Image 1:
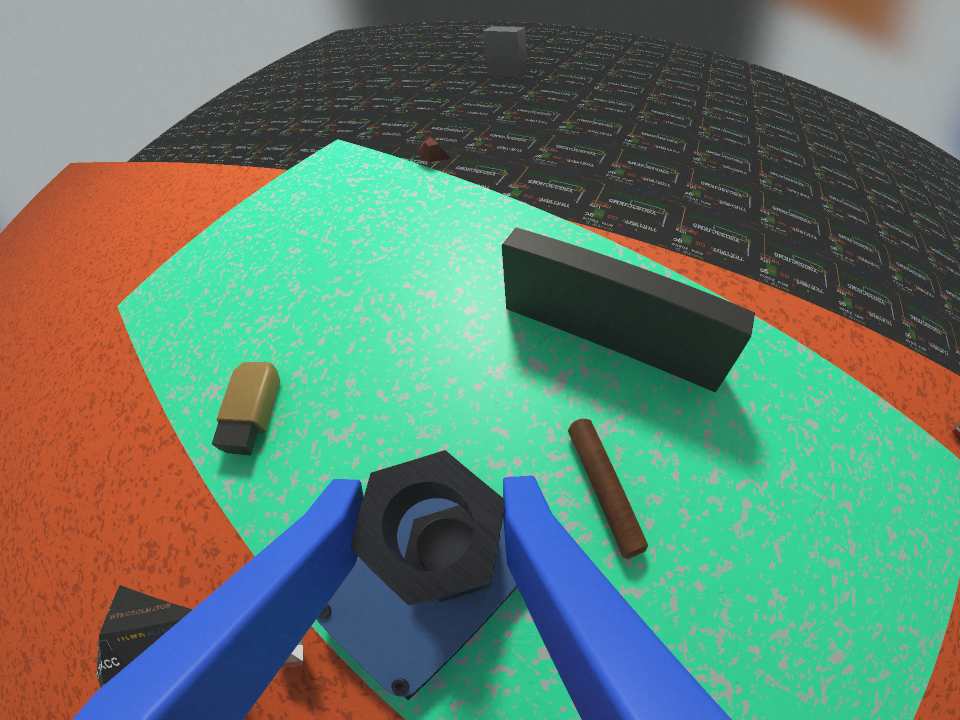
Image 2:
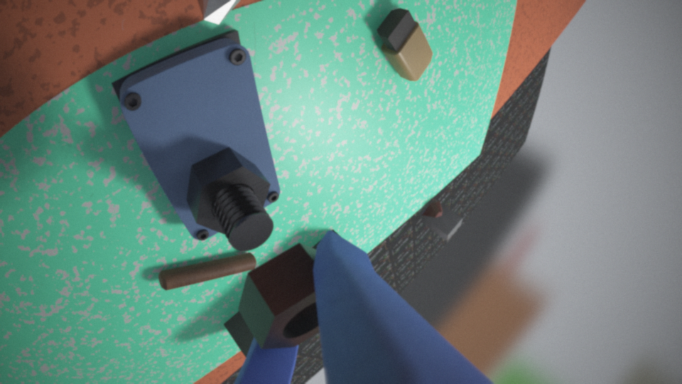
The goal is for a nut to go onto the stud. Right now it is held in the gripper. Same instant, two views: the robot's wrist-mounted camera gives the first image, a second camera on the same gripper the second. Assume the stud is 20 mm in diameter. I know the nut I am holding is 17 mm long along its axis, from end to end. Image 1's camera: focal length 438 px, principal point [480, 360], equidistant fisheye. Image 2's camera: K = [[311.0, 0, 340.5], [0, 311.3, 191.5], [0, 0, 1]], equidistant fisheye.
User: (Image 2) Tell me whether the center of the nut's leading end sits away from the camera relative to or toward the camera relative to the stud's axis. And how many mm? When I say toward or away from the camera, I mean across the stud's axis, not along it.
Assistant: 0.1 mm toward
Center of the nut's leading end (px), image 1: [436, 536]
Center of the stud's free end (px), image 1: [445, 546]
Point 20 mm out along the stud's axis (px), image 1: [438, 537]
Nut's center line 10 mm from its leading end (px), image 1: [431, 530]
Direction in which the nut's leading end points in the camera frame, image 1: [0.03, 0.51, 0.86]
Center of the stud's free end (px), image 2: [252, 234]
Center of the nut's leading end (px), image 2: [283, 281]
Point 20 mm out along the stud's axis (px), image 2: [277, 271]
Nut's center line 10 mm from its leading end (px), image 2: [298, 302]
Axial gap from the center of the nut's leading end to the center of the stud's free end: 24.7 mm
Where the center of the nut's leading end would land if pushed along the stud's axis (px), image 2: [252, 234]
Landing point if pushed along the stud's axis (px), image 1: [445, 546]

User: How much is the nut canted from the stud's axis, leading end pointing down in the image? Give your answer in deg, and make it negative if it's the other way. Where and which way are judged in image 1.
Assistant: 0
